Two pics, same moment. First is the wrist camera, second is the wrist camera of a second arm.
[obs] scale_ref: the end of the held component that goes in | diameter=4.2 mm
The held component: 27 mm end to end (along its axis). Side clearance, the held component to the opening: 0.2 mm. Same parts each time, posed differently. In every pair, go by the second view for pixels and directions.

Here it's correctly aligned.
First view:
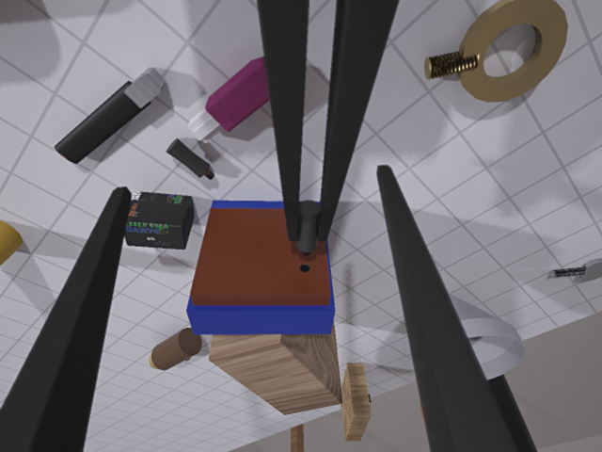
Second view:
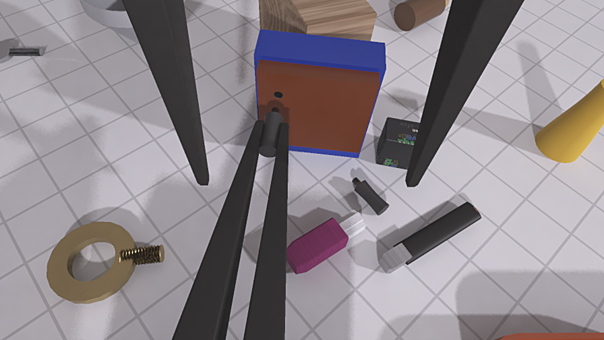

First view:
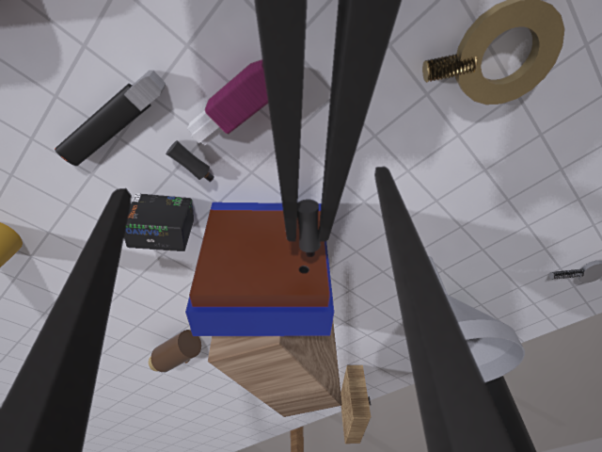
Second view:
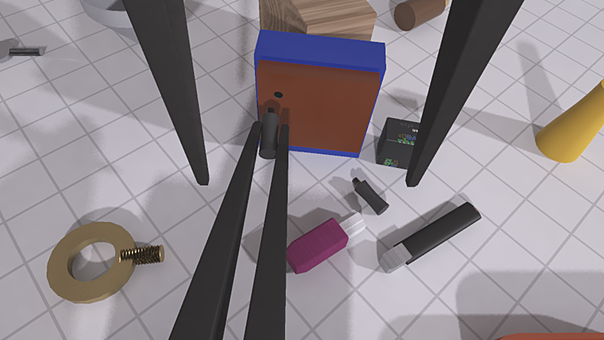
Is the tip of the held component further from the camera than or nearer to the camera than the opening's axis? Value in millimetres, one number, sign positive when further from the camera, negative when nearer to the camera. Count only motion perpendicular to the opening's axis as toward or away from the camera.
-0.3

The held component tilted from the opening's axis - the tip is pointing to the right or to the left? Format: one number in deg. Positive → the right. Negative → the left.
-6

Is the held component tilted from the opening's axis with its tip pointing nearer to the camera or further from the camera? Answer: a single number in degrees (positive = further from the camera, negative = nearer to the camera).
-3

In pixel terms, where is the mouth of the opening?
(278, 95)

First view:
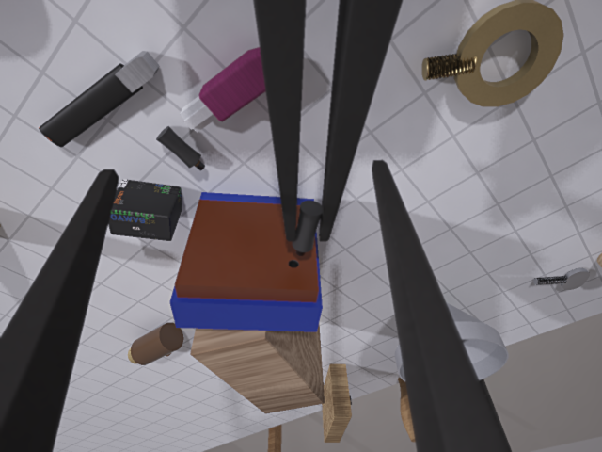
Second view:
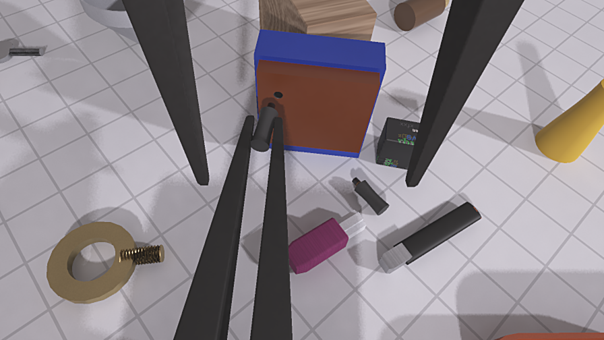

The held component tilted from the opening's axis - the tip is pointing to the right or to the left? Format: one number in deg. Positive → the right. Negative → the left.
4

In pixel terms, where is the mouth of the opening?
(278, 95)

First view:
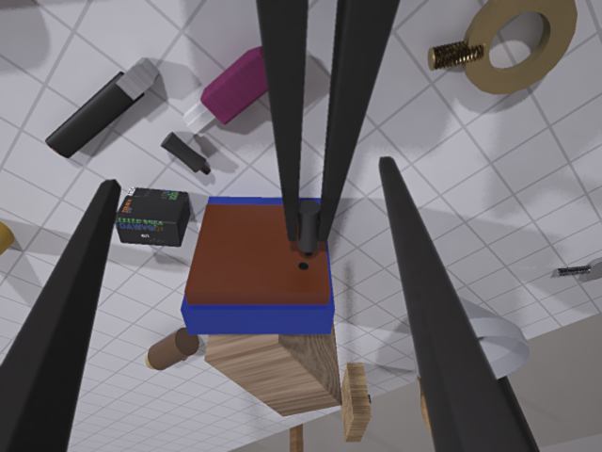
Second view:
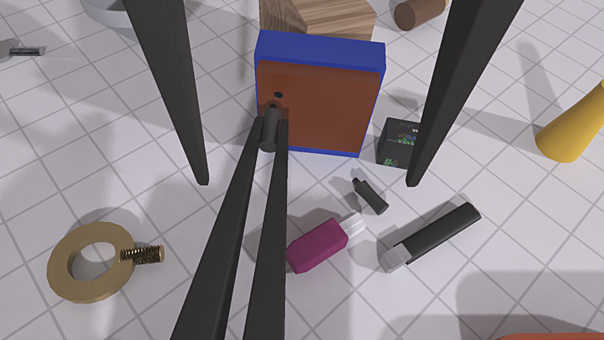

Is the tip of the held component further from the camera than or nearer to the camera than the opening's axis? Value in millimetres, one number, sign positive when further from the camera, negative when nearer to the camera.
3.1

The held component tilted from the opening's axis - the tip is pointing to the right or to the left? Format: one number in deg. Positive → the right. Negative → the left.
-3

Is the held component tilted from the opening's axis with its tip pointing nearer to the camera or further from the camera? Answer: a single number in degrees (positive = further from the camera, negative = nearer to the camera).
0

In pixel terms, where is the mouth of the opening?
(278, 95)

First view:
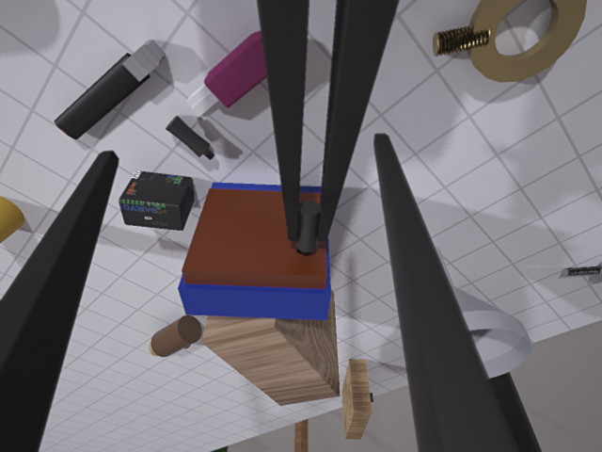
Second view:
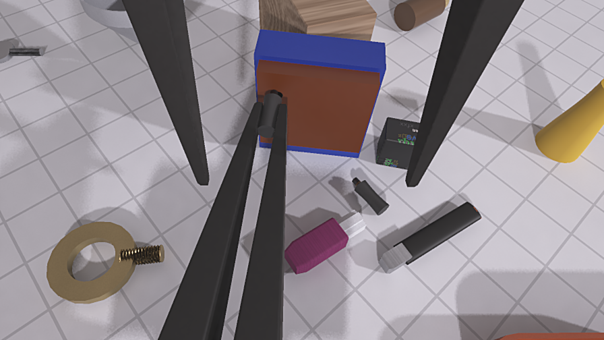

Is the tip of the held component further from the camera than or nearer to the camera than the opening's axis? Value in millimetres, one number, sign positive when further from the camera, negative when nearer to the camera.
-1.7

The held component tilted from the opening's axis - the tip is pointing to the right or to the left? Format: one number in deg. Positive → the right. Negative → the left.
0

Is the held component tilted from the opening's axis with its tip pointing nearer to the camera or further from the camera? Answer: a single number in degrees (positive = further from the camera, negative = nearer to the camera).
0

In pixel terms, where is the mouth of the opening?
(278, 95)

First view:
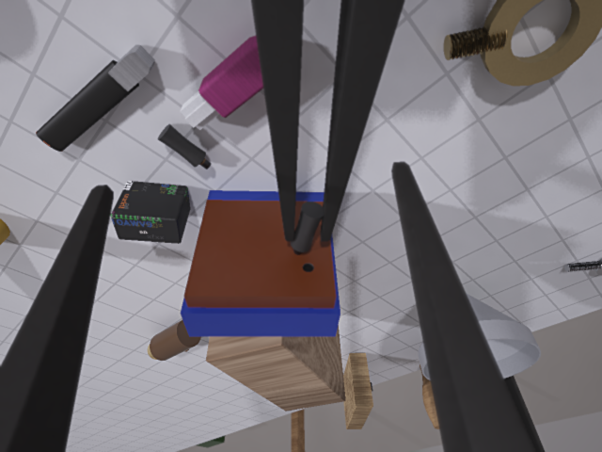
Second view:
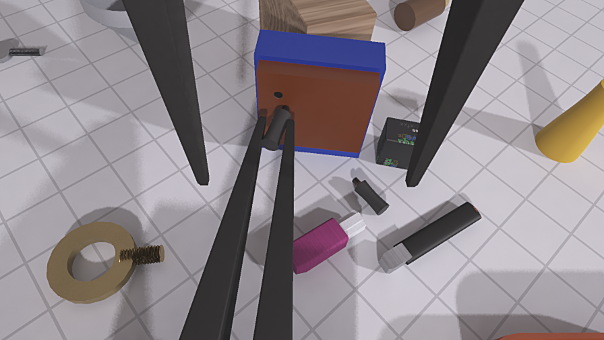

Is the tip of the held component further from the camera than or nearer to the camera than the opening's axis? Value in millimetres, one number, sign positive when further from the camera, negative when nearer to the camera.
8.1

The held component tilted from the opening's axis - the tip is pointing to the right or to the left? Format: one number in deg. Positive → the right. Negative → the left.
11

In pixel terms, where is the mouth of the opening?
(278, 95)
